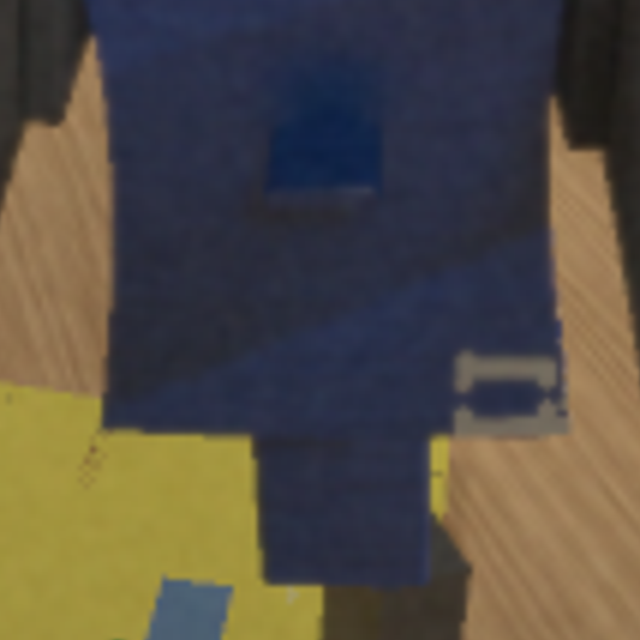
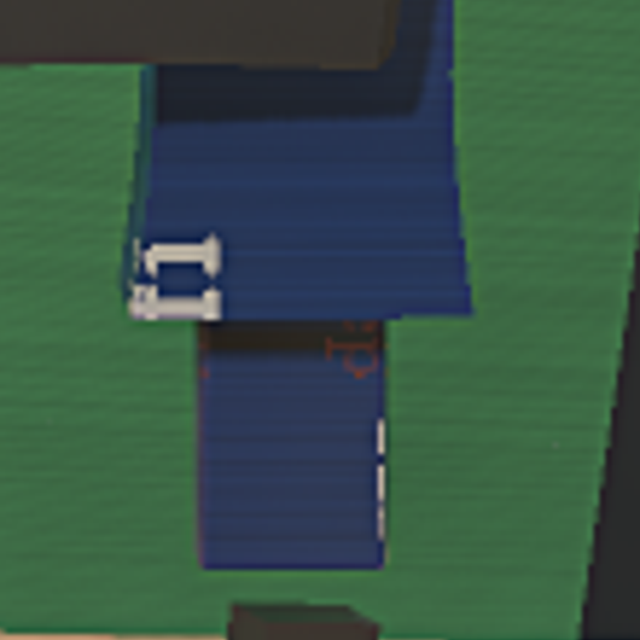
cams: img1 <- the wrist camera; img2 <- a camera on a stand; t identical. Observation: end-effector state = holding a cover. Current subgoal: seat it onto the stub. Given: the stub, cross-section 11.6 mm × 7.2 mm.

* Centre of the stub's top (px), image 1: [399, 533]
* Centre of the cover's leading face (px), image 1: [349, 511]
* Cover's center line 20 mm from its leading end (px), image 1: [344, 329]
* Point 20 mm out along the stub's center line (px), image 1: [417, 339]
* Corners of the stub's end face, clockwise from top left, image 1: [330, 498], [414, 482], [472, 567], [383, 587]
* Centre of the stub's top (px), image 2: [305, 613]
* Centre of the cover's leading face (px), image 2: [288, 561]
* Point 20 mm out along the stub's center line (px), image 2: [335, 396]
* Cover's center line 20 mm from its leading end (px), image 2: [290, 341]
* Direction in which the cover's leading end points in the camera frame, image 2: [0.00, 0.99, 0.17]
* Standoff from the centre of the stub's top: 3.7 mm
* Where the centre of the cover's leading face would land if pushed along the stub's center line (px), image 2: [283, 600]
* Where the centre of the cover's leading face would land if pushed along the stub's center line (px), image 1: [346, 545]
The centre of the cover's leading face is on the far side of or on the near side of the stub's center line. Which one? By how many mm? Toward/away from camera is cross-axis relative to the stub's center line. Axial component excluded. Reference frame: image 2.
Far side, 3.9 mm
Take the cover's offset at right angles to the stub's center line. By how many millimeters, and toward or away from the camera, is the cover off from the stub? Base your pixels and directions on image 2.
3.9 mm away from the camera.
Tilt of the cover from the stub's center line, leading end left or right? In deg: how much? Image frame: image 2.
Right, 7°
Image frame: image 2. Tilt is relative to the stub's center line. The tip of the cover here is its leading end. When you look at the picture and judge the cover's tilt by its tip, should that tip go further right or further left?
The tip should go further left.
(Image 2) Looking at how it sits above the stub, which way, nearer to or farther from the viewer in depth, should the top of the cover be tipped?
Toward the viewer
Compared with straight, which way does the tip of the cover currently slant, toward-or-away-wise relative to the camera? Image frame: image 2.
Toward the camera
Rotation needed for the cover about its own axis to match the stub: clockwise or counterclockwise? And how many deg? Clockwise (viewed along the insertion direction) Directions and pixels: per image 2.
Counterclockwise, 23°
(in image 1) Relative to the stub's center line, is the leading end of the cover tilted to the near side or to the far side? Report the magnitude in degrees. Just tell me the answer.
Far side, 7°
